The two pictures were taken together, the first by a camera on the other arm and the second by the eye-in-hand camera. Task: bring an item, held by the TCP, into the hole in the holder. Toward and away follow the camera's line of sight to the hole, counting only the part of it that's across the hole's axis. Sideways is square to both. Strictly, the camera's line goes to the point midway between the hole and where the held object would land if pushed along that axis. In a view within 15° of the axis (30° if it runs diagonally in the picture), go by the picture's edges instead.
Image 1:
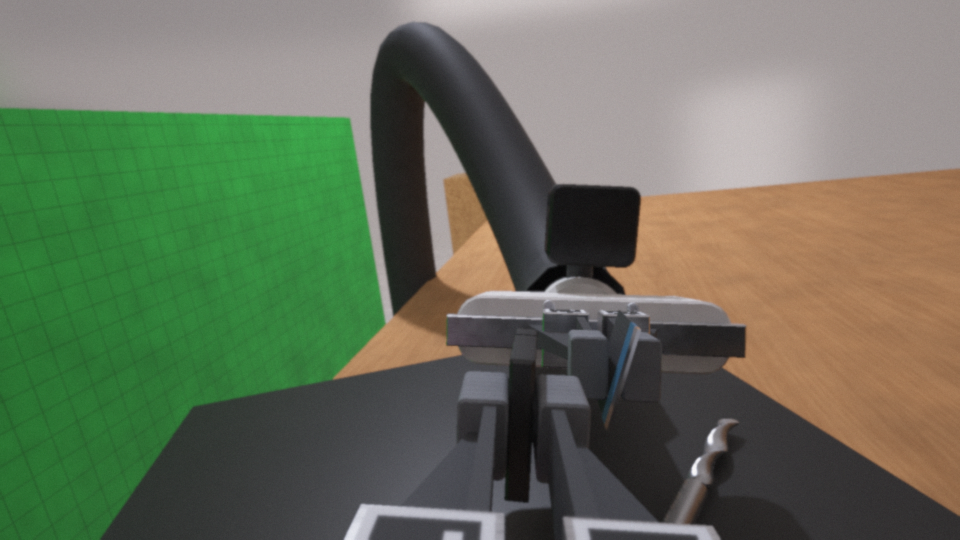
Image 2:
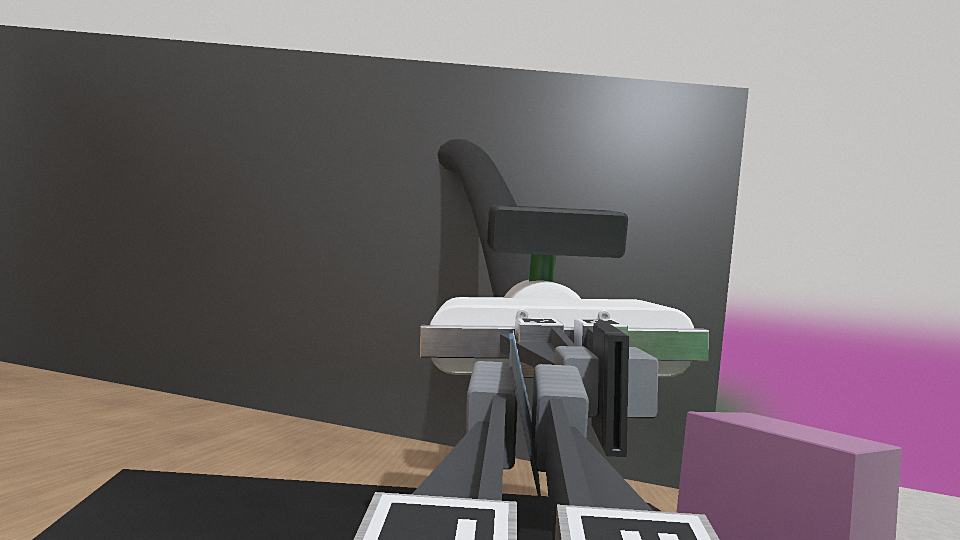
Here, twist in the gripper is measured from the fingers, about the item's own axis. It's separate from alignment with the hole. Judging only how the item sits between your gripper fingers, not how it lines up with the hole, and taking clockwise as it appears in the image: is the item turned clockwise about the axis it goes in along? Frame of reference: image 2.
No
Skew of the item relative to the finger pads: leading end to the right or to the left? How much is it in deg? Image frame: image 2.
0.0°
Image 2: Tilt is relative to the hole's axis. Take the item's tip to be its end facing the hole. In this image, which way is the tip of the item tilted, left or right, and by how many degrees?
Right, 1.8 degrees
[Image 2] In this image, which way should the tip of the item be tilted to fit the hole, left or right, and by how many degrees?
Left, 1.8 degrees
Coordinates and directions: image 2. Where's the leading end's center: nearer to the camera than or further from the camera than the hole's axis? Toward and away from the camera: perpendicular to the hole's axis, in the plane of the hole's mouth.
nearer
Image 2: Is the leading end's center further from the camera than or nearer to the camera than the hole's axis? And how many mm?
13.2 mm nearer
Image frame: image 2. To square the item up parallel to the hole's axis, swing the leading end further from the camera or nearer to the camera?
further
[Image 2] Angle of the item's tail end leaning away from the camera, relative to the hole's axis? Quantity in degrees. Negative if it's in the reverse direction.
3.8
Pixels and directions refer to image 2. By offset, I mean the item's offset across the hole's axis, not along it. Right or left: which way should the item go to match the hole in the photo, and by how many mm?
Right, 19.8 mm
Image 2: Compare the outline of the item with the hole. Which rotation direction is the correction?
Clockwise
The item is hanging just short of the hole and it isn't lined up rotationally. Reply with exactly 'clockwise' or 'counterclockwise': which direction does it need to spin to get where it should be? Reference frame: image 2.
clockwise
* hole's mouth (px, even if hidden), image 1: (524, 389)
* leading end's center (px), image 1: (623, 380)
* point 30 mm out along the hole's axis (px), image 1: (528, 352)
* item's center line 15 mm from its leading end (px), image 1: (615, 365)
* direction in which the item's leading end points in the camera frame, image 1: [-0.13, 0.07, -0.99]
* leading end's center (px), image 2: (522, 380)
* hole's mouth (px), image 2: (617, 396)
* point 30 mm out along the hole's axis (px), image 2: (650, 438)
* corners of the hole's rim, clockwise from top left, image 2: (615, 342), (621, 342), (619, 449), (613, 449)
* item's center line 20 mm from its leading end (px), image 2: (524, 409)
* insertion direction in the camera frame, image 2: [0.06, -0.02, 1.00]
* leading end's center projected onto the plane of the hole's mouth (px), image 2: (522, 379)
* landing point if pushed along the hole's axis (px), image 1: (624, 382)
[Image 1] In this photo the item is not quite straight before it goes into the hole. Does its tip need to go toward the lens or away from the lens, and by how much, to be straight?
Away from the lens, 4.1°
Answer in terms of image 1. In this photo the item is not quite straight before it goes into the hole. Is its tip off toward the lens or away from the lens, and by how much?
Toward the lens, 4.1°
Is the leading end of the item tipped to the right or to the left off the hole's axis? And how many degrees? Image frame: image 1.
0.8° right
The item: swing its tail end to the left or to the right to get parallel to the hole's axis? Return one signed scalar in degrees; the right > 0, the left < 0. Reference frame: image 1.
0.8
